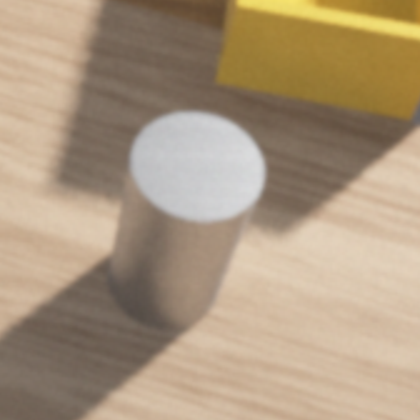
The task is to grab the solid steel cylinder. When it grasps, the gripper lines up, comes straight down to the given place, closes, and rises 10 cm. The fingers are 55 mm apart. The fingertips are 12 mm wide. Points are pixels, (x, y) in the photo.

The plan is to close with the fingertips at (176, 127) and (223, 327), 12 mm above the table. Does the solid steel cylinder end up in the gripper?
Yes.
